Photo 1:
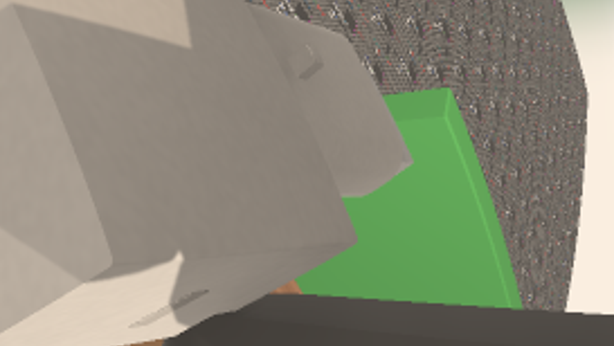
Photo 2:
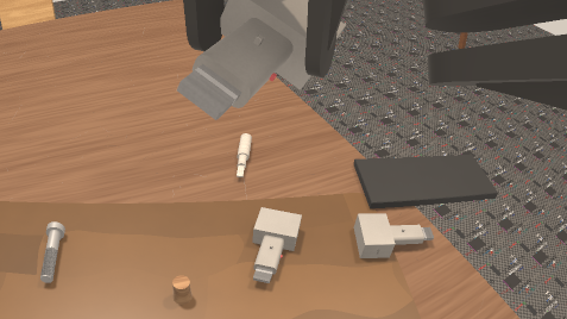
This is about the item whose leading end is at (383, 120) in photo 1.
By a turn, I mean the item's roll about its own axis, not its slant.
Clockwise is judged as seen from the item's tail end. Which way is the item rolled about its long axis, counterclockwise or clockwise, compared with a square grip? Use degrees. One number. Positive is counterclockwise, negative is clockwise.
26

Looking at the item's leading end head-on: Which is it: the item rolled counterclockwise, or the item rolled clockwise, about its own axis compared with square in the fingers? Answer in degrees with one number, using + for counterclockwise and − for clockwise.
-26

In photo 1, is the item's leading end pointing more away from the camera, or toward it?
away
